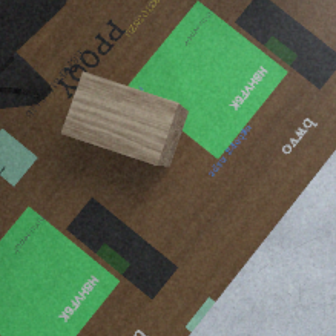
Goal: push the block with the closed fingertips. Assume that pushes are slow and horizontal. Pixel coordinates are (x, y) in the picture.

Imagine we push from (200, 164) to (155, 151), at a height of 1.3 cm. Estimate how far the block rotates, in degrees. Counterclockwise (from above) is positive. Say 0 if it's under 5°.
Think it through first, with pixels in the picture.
In the picture, it goes mostly left.
The center of mass is at (129, 121). Projected to the push's height, it's at (133, 123).
The push's line passes below the center of mass.
Pushing left, below the center of mass, turns it clockwise.
Answer: -18
